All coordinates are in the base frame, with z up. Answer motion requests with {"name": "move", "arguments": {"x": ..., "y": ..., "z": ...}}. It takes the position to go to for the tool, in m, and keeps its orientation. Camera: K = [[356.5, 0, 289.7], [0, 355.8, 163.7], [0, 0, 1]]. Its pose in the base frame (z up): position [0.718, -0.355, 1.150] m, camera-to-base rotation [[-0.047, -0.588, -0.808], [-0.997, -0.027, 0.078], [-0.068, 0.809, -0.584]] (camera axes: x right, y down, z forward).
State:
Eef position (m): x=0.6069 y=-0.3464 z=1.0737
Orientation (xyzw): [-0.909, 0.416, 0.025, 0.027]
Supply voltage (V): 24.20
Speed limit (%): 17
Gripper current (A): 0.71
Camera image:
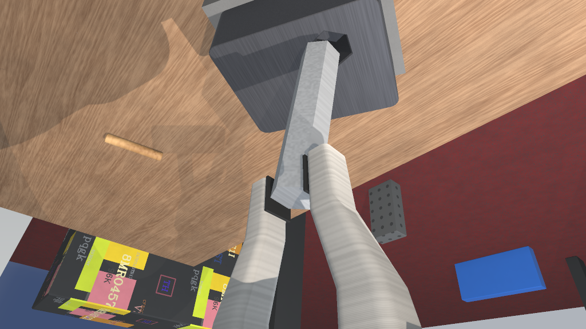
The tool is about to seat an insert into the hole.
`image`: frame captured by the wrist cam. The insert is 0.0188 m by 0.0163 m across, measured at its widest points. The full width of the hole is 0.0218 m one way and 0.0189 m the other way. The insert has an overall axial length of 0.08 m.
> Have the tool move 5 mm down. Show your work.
Now at x=0.6069 y=-0.3464 z=1.0737
Move by x=0.0000 y=0.0000 z=-0.0050
x: 0.6069 + 0.0000 = 0.6069
y: -0.3464 + 0.0000 = -0.3464
z: 1.0737 - 0.0050 = 1.0687
=> {"name": "move", "arguments": {"x": 0.6069, "y": -0.3464, "z": 1.0687}}
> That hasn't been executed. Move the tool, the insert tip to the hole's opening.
{"name": "move", "arguments": {"x": 0.6043, "y": -0.3513, "z": 1.0656}}
